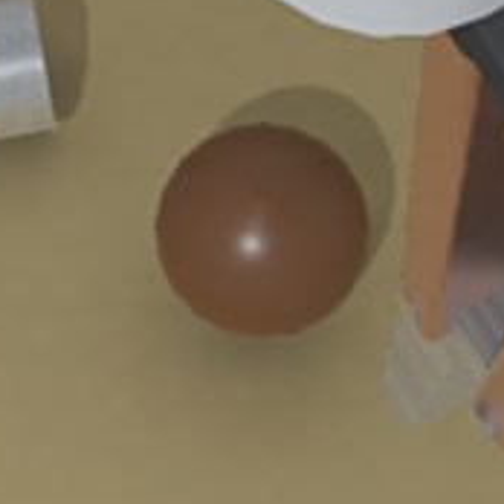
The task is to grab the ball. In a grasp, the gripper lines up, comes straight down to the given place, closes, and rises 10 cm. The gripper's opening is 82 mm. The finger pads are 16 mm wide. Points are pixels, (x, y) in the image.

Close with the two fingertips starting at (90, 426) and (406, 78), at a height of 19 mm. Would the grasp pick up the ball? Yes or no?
Yes
